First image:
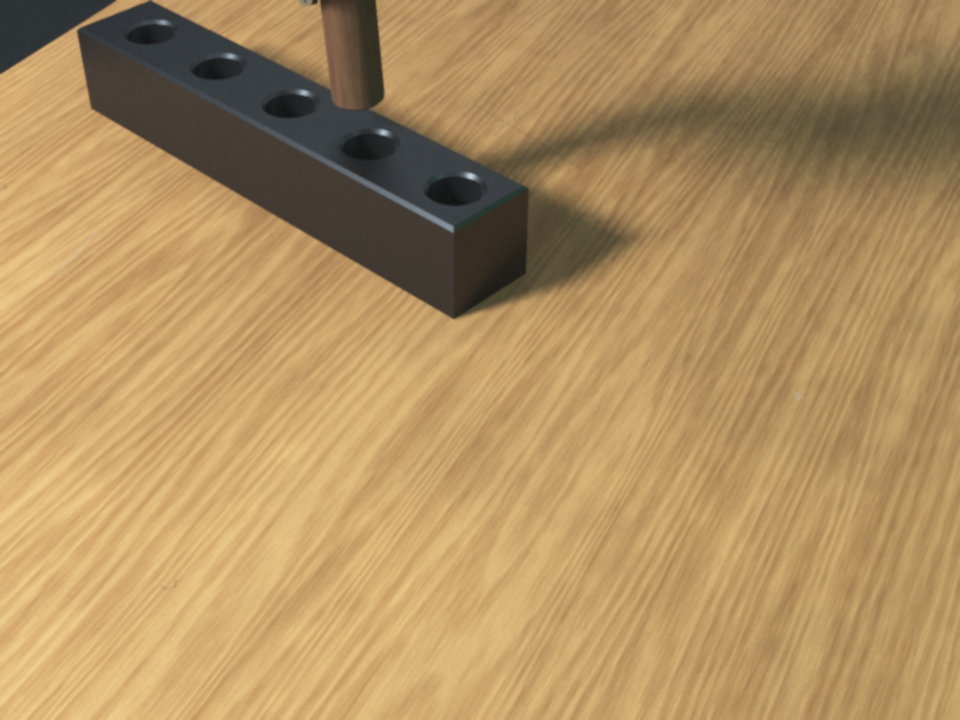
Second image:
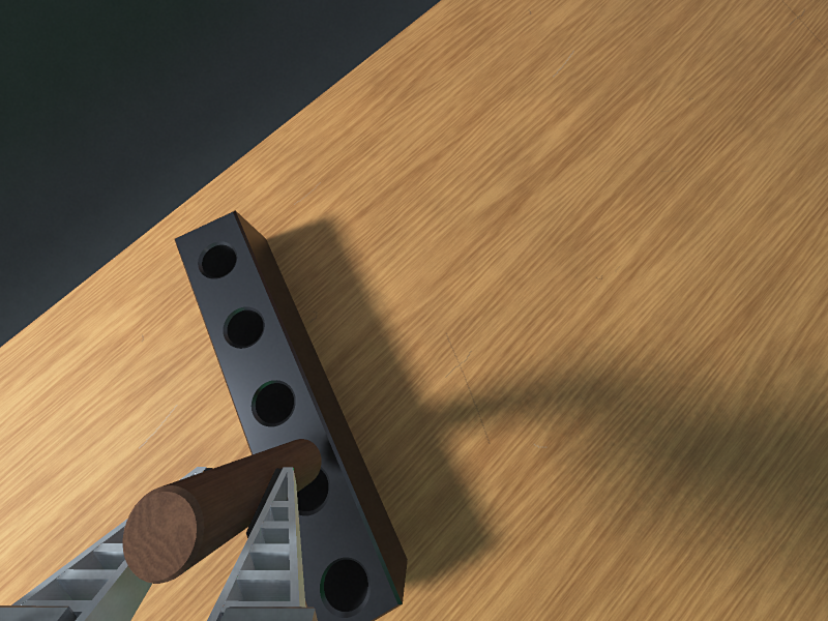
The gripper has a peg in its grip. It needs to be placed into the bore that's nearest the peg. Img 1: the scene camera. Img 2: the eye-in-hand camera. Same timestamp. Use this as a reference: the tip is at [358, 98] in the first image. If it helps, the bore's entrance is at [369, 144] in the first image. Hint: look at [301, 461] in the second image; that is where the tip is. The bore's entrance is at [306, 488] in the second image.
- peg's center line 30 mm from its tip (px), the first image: [349, 19]
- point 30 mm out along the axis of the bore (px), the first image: [365, 65]
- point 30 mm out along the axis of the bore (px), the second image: [275, 515]
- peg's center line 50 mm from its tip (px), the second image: [218, 504]
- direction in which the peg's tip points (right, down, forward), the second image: [0.09, 0.24, 0.97]
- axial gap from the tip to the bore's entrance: 11 mm
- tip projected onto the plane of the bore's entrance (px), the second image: [310, 456]
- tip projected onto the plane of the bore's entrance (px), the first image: [360, 125]

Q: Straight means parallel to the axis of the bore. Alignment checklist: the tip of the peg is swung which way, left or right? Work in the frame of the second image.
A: right

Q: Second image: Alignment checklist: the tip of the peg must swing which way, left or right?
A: left

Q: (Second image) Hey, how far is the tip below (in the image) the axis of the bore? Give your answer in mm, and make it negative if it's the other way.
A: -13

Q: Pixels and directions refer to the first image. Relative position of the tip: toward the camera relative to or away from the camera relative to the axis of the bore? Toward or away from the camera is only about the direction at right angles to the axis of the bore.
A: away

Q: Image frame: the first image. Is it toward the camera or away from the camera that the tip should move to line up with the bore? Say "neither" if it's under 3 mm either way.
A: toward
